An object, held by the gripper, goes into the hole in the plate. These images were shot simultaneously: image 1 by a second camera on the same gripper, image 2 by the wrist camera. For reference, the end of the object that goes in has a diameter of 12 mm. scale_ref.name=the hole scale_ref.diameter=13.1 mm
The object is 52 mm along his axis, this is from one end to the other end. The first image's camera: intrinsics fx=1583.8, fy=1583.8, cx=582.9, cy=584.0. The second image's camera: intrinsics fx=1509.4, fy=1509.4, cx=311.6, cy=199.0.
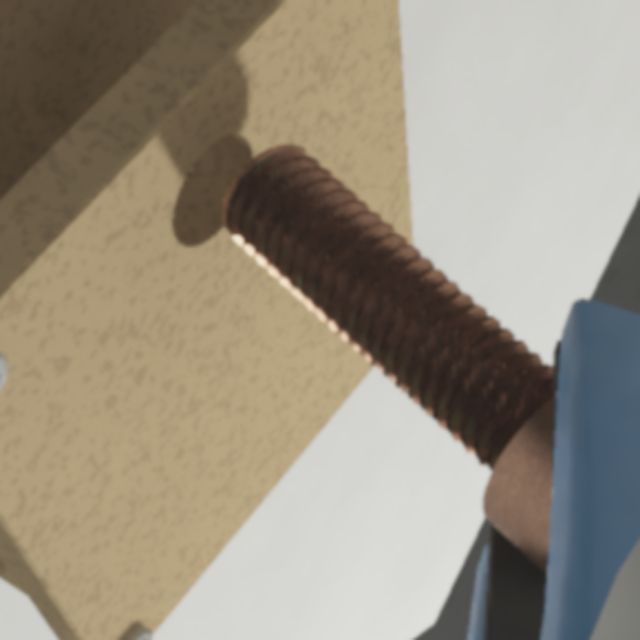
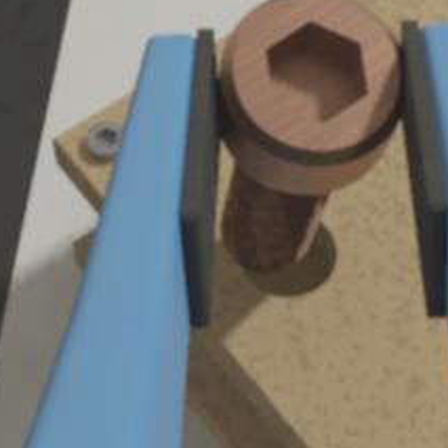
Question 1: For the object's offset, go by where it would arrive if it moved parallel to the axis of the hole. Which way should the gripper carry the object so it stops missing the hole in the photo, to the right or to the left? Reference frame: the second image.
It should carry it to the right.
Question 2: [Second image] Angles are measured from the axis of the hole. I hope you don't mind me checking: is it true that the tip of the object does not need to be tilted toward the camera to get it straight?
No
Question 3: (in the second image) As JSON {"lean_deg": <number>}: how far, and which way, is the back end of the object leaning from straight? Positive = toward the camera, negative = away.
{"lean_deg": 12}
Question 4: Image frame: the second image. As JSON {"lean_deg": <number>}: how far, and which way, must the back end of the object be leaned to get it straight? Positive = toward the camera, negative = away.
{"lean_deg": -12}
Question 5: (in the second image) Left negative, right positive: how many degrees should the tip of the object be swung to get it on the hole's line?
5°
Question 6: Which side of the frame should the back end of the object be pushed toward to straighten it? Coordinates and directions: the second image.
Left
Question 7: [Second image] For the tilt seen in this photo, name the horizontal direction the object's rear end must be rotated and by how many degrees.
Left, 5°
